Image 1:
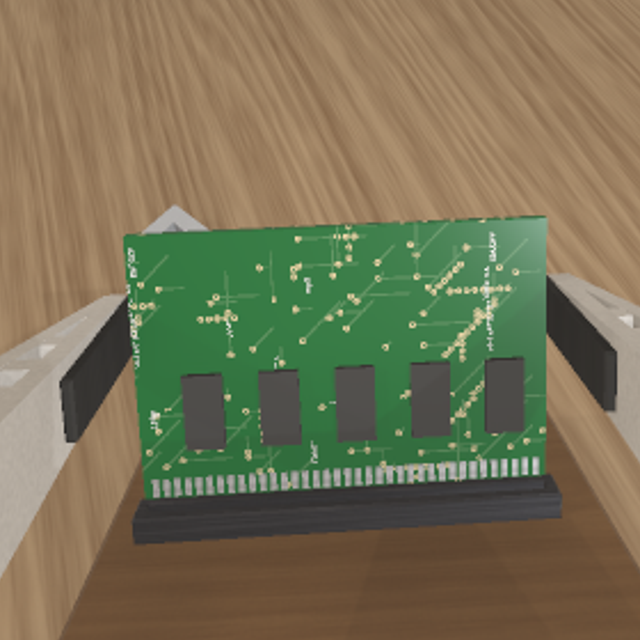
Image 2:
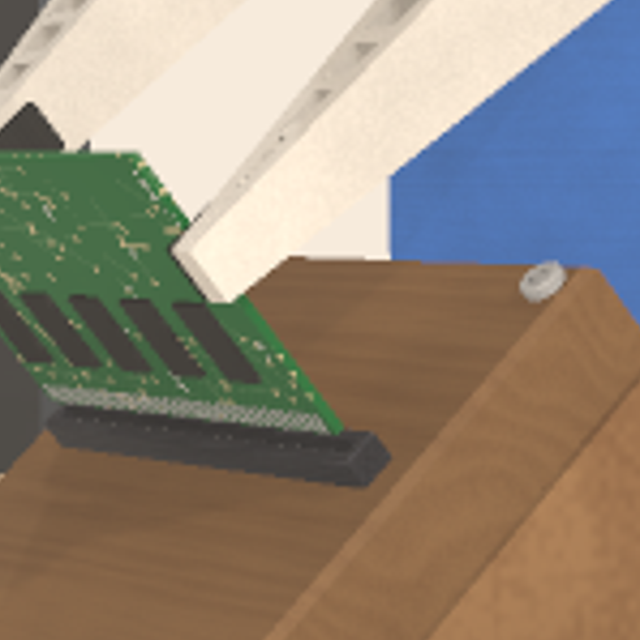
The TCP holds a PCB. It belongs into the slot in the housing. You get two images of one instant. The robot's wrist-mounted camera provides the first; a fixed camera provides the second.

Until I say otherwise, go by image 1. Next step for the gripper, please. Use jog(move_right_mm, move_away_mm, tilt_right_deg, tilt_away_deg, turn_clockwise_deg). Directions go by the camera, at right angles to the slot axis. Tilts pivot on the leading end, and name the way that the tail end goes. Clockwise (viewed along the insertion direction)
jog(0.2, 0.2, 0, 0, 0)
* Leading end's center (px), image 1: (347, 485)
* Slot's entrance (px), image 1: (348, 495)
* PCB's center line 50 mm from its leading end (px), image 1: (337, 230)
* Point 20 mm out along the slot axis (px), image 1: (345, 398)
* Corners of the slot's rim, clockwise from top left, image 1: (154, 503), (538, 480), (542, 487), (151, 511)
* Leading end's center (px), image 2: (189, 414)
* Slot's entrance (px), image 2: (196, 426)
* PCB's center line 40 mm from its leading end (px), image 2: (34, 212)
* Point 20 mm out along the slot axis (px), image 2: (120, 327)
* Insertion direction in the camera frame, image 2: [0.57, 0.77, 0.29]
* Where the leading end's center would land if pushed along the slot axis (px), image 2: (197, 425)
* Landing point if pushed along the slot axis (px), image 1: (348, 496)
